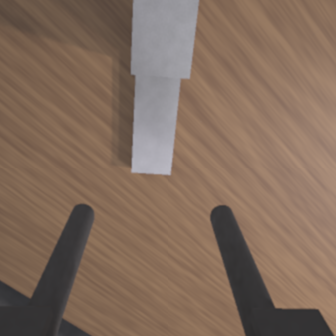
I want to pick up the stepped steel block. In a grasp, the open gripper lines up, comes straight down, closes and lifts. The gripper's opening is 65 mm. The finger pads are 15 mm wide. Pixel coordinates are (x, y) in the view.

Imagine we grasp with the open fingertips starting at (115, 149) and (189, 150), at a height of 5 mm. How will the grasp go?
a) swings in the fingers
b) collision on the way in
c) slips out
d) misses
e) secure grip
a
